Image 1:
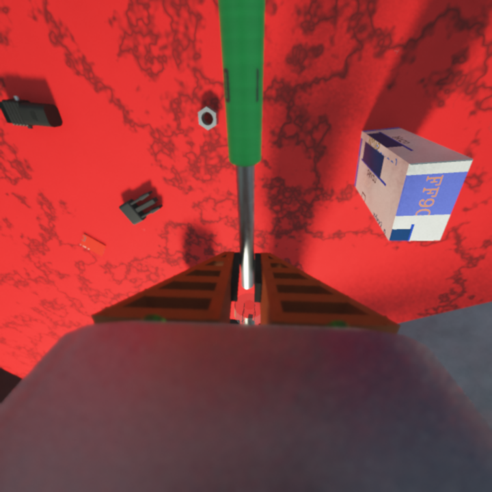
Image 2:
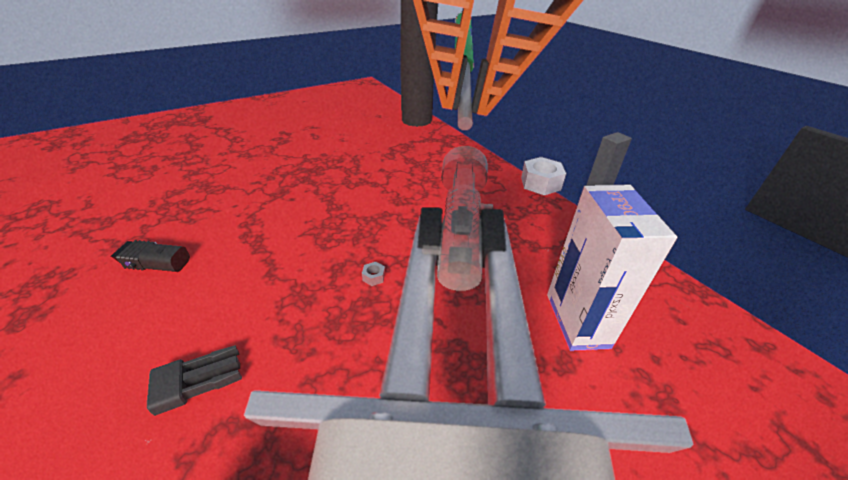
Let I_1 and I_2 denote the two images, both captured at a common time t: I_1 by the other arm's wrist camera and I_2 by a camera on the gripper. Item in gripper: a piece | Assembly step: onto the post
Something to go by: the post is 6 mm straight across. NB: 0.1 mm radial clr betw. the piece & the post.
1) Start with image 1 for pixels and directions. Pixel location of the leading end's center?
(249, 304)

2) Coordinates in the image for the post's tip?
(247, 283)

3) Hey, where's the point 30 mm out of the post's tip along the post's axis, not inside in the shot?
(248, 317)

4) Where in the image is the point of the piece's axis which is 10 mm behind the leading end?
(248, 315)

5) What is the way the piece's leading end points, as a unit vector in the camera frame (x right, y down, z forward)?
[0.03, -0.78, -0.63]

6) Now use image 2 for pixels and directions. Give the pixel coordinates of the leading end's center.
(464, 165)

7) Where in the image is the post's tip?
(465, 123)

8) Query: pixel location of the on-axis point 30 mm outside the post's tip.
(465, 165)

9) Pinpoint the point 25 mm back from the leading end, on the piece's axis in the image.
(462, 206)

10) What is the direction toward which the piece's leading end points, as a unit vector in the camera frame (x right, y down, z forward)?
[0.11, -0.69, 0.72]

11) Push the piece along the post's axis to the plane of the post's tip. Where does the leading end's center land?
(464, 132)

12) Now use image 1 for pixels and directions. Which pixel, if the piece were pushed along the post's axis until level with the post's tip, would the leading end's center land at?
(249, 277)

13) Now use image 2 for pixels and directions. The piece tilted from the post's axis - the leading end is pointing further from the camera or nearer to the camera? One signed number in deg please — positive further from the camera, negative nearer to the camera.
2

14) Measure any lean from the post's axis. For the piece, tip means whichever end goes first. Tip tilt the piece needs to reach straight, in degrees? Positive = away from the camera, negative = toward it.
-2°

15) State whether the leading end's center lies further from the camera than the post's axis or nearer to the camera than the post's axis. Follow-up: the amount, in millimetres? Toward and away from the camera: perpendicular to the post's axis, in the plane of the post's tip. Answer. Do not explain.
4.3 mm further

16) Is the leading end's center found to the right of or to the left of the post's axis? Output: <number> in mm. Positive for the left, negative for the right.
0.3

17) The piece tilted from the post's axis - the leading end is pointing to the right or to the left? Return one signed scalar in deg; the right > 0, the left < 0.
2

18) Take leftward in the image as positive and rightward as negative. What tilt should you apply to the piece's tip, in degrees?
2°

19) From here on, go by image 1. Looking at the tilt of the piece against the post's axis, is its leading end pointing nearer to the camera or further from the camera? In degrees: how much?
2° further

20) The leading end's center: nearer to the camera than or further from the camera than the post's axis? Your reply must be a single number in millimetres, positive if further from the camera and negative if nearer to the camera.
4.2

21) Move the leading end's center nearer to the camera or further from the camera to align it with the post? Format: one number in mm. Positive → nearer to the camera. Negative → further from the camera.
4.2
